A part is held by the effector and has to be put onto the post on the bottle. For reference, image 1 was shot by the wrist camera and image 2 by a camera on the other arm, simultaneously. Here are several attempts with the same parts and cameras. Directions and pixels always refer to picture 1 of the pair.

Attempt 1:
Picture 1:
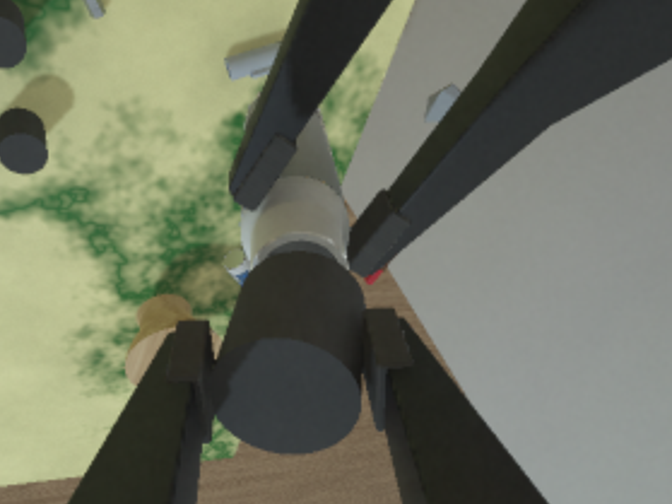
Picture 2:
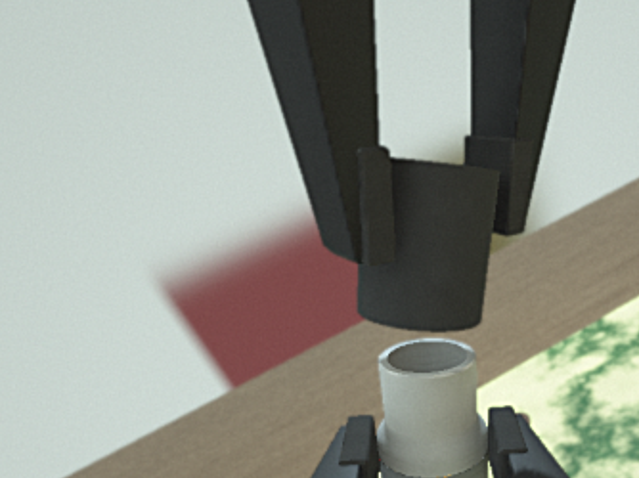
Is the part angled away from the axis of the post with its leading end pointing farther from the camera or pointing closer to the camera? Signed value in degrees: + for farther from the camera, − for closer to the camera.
+1
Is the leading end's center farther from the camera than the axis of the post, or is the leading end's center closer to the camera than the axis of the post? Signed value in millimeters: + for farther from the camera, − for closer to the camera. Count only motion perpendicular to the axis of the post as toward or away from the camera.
+1.7
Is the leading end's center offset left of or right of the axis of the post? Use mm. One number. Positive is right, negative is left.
-0.2
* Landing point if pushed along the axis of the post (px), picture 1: (299, 284)
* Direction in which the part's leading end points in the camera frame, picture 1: [0.10, -0.57, 0.81]
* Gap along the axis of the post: 7.7 mm

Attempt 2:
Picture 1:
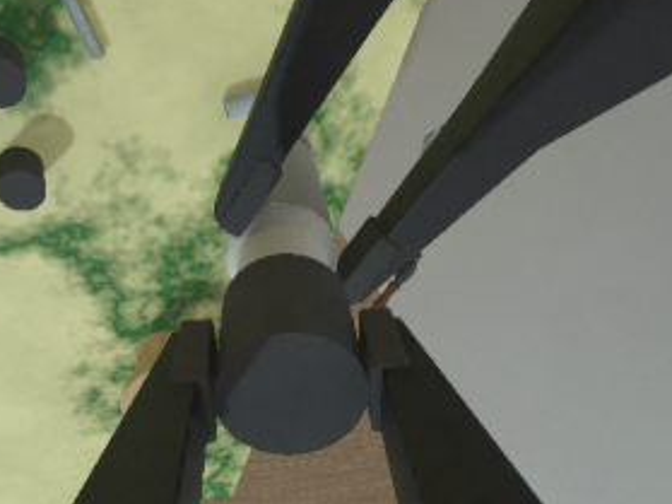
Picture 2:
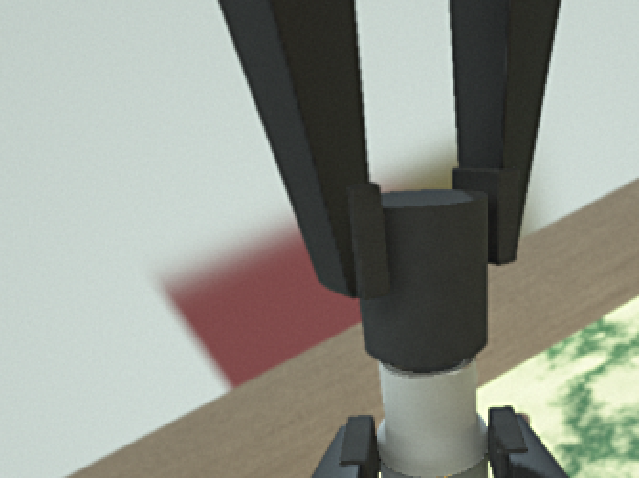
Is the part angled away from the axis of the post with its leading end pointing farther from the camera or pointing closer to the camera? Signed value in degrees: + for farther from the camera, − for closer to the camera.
0
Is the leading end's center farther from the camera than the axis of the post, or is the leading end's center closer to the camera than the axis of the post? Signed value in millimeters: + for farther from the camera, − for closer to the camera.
0.0
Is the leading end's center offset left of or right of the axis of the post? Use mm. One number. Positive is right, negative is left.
0.0
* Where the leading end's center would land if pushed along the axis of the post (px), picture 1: (285, 302)
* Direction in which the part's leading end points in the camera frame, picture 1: [-0.06, -0.53, 0.84]
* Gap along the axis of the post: 2.7 mm
